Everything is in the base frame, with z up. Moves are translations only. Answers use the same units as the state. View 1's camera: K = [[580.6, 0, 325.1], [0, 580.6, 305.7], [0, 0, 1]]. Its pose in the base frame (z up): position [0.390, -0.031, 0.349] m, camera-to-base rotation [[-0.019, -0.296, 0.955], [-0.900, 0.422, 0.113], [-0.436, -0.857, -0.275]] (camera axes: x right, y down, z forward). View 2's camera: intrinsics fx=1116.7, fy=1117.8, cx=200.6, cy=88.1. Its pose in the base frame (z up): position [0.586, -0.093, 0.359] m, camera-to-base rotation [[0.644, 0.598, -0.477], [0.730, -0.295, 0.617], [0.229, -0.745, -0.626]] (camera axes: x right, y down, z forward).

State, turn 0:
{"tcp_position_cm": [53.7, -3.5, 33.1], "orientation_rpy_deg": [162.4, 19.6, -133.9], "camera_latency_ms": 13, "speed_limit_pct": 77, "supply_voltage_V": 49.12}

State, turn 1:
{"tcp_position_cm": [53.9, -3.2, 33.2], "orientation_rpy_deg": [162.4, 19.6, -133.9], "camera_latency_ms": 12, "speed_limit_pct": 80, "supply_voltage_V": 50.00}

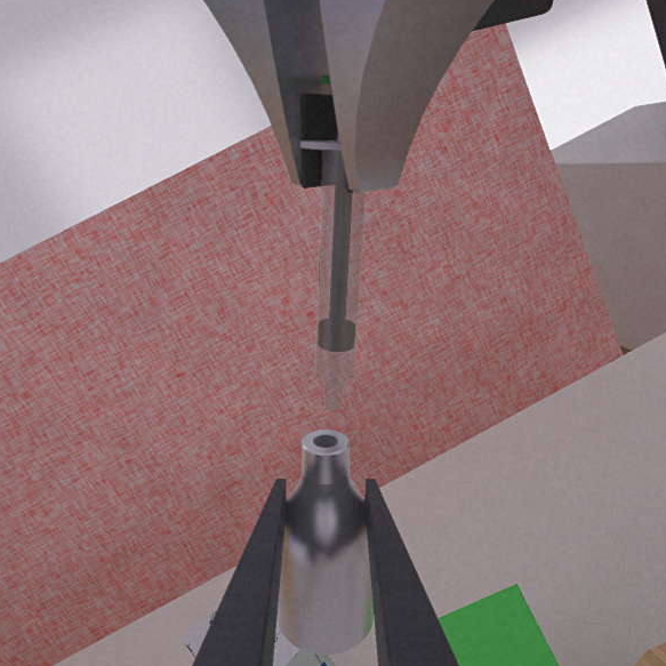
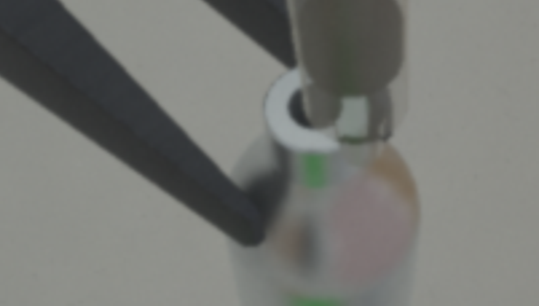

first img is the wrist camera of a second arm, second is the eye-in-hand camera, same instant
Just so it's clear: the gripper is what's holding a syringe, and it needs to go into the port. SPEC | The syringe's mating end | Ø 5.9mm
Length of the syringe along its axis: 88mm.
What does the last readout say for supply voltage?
50.00 V
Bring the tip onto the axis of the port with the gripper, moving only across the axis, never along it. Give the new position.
[52.9, -3.0, 33.3]
